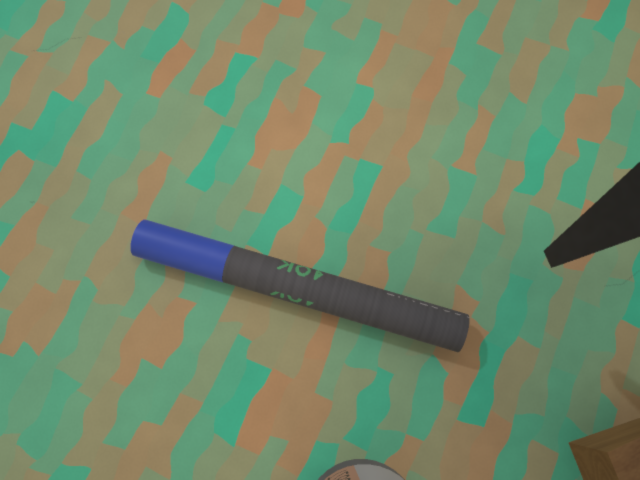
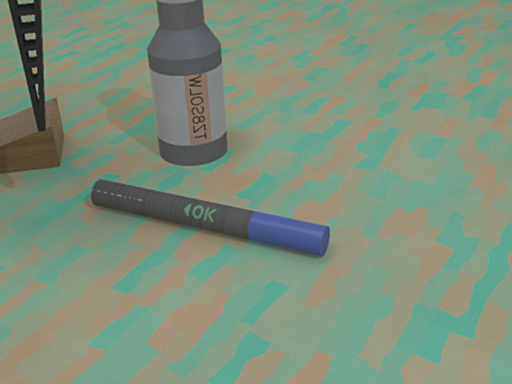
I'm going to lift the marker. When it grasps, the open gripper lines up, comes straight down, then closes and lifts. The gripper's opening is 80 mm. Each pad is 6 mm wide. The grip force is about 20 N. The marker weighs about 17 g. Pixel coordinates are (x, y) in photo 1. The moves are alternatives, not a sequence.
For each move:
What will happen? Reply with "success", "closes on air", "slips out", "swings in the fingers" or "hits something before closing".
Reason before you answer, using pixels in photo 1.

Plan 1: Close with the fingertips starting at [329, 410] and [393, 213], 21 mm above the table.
Way in: clear.
Between the pads: nothing. They close 5 mm short of it.
Answer: closes on air

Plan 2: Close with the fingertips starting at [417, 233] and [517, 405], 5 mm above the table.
Way in: clear.
The fingers overlap it by 10 mm from their tips.
They meet a corner or a slope.
That's too steep for friction to hold.
Answer: slips out

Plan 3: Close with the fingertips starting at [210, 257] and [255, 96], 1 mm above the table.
Way in: a finger hits the marker at [208, 254].
Answer: hits something before closing

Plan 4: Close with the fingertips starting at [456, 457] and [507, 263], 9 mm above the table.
Way in: clear.
Between the pads: nothing. They close 7 mm to the side of it.
Answer: closes on air
